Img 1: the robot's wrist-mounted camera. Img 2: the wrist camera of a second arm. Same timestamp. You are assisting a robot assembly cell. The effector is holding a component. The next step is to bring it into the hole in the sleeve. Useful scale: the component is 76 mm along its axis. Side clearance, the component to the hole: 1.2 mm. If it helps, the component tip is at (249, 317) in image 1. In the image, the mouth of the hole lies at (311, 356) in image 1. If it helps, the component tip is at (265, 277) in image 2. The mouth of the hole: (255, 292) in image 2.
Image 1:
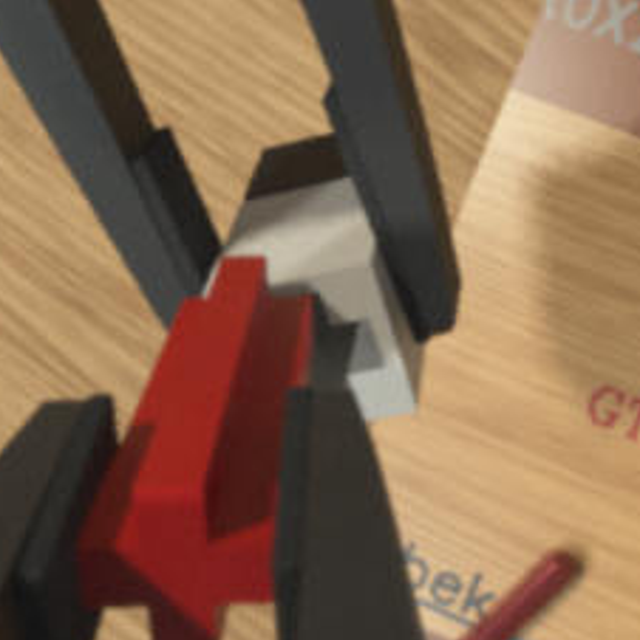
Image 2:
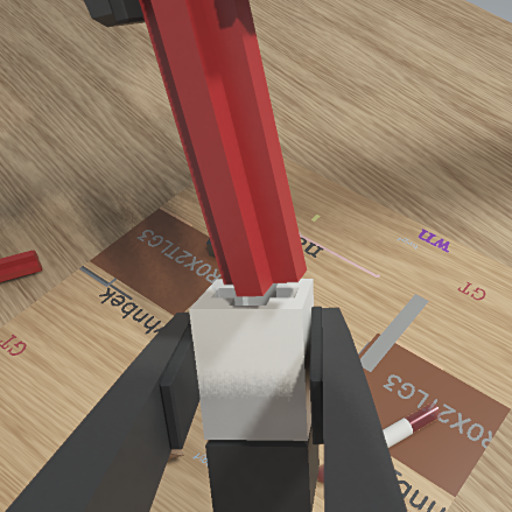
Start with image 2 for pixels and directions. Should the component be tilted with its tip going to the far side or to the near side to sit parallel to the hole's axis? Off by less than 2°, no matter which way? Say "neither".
near side

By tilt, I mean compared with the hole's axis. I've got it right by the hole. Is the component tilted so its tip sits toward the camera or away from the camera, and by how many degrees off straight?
Tip away from the camera, 8.1°

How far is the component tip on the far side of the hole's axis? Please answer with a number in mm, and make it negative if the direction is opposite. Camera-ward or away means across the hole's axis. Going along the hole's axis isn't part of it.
-11.4

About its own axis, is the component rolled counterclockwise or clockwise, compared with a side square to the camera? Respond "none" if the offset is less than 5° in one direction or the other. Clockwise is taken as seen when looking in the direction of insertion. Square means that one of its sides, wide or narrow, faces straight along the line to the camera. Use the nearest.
clockwise

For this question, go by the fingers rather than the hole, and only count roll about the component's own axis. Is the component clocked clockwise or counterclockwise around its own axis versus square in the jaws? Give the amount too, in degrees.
0.0°

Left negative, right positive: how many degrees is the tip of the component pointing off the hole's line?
9.9°

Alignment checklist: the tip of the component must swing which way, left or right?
left

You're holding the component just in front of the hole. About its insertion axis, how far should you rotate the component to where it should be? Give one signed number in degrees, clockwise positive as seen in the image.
-13.7°

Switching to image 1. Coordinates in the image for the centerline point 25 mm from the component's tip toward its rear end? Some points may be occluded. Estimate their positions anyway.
(231, 380)

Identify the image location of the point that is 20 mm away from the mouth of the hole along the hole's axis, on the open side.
(291, 434)

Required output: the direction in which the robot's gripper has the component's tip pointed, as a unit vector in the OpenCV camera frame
[-0.02, -0.42, 0.91]

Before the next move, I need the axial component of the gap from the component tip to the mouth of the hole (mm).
6.4

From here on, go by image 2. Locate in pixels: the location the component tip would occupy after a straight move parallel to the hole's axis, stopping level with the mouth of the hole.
(267, 307)

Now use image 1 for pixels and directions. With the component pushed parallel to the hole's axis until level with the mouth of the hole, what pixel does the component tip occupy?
(256, 295)

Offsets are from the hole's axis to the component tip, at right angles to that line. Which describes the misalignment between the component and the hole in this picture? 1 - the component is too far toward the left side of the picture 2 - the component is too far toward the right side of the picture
1
